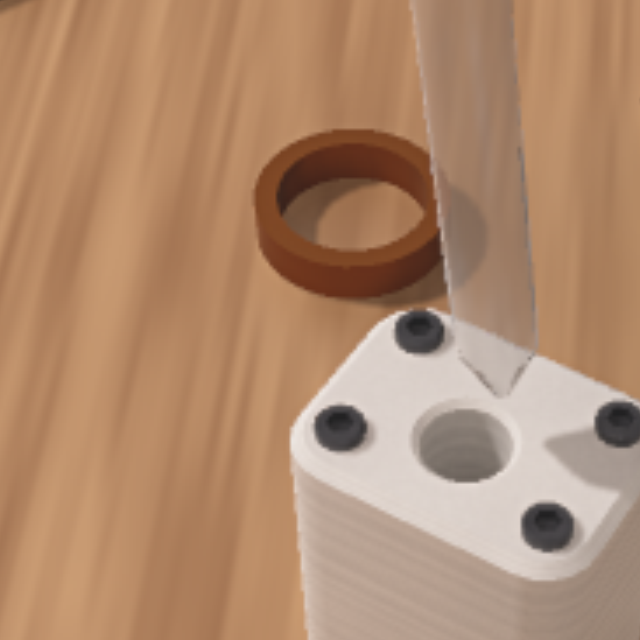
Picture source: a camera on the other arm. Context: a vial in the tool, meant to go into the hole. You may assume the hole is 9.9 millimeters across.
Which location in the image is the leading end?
[501, 390]
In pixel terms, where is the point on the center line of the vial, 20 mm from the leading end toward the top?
[487, 253]
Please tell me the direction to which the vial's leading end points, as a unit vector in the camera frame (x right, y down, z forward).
[0.03, 0.60, 0.80]
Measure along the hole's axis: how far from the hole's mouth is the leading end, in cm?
0.68 cm
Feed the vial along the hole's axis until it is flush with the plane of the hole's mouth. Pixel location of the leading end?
[500, 432]
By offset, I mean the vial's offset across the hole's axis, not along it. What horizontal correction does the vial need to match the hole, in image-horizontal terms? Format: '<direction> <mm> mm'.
left 3.5 mm
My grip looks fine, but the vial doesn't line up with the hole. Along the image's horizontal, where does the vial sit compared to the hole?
To the right of it.
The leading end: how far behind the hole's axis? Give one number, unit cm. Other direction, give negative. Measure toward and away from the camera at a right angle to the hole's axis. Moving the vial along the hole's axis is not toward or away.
+0.12
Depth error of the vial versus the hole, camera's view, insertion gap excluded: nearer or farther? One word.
farther
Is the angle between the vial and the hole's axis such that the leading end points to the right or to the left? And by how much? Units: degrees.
right, 5 degrees
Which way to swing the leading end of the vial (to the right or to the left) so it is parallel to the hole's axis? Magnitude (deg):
left, 5 degrees
